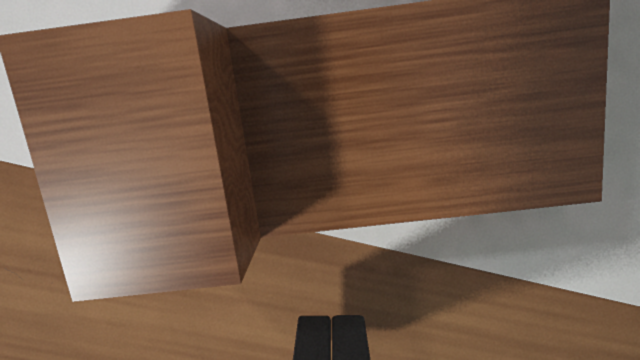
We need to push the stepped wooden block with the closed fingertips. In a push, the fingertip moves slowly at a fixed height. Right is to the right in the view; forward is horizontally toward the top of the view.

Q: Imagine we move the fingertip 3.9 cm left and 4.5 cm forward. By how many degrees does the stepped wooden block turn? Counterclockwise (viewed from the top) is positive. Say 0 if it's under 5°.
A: -27
